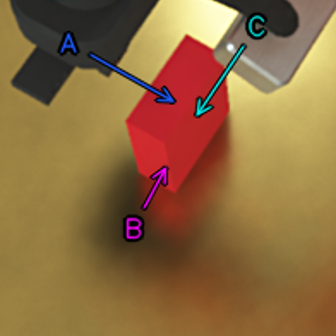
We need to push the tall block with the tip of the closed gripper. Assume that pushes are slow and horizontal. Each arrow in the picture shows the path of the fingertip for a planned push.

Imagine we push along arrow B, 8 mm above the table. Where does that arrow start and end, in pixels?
From (144, 207) to (165, 168)

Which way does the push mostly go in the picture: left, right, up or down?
up

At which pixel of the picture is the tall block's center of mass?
(180, 115)

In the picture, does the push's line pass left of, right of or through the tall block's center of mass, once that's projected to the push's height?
Through it

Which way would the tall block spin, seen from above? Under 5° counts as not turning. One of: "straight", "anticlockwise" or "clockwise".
straight
